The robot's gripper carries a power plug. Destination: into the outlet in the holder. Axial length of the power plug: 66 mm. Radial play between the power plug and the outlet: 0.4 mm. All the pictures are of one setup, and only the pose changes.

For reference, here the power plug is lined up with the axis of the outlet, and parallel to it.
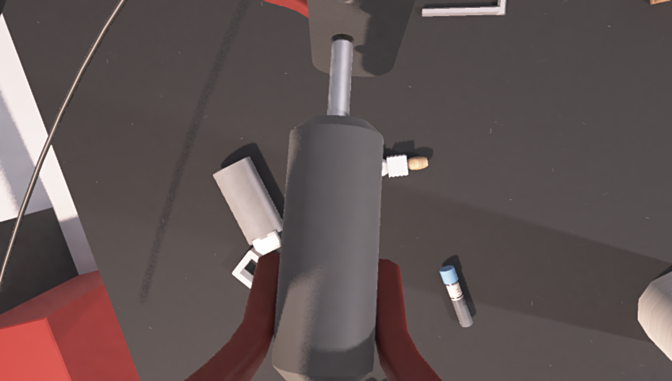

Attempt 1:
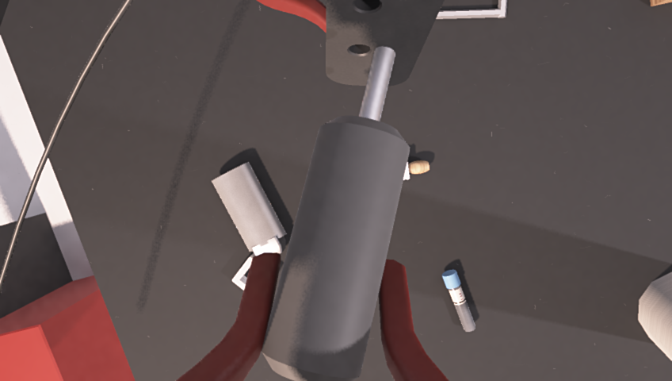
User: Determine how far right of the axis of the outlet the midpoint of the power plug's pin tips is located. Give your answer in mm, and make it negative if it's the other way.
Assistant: 4.2

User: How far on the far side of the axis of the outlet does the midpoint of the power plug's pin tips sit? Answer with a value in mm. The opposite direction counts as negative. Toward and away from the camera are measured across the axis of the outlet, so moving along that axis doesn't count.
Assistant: 4.6

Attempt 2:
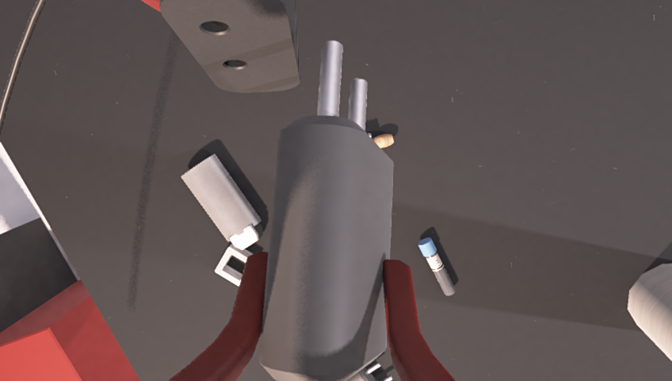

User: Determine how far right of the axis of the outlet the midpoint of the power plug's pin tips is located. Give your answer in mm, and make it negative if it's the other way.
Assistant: 26.8

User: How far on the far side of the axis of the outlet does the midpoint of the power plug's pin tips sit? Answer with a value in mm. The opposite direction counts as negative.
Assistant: 0.6

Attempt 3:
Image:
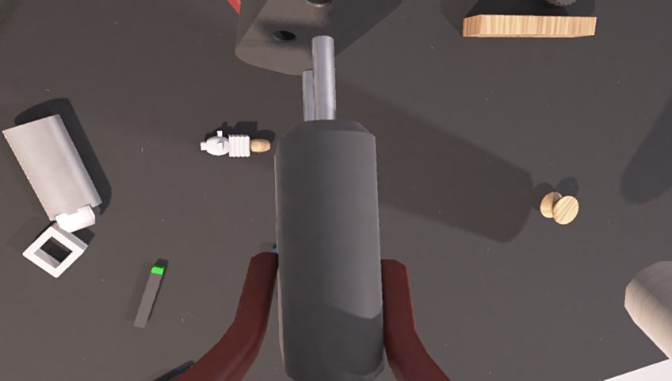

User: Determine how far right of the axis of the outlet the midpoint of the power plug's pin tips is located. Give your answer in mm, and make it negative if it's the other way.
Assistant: 4.4

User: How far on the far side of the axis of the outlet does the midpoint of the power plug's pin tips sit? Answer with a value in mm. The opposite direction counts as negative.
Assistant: 1.3

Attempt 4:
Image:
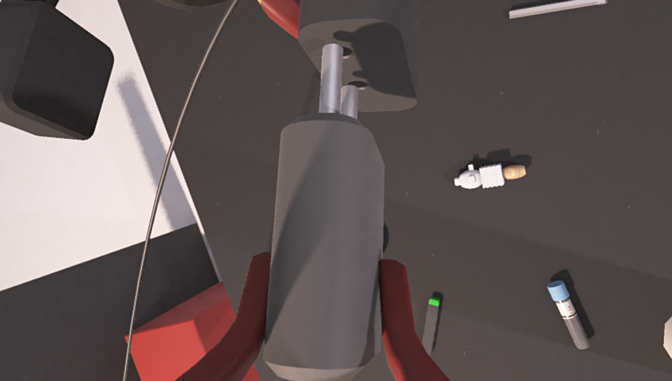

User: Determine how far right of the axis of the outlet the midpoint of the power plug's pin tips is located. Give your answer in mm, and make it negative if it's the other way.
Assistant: -2.0

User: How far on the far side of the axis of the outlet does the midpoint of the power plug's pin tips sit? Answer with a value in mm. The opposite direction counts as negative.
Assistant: -8.3

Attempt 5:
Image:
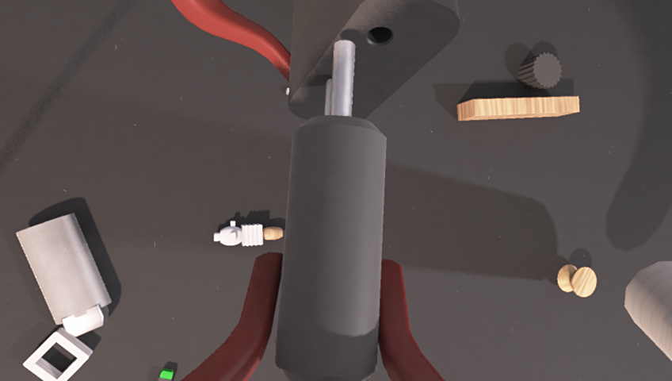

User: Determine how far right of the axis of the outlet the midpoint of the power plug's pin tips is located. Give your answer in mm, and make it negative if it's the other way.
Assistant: -4.3

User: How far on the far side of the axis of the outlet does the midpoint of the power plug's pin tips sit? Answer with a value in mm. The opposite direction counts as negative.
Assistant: -2.4

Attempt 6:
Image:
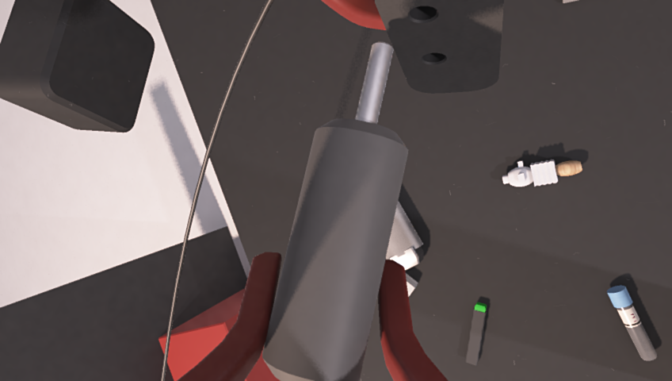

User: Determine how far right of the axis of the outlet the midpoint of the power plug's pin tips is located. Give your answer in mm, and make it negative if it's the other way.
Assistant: -10.8

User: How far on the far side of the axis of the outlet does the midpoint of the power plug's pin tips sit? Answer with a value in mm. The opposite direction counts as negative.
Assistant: 1.8
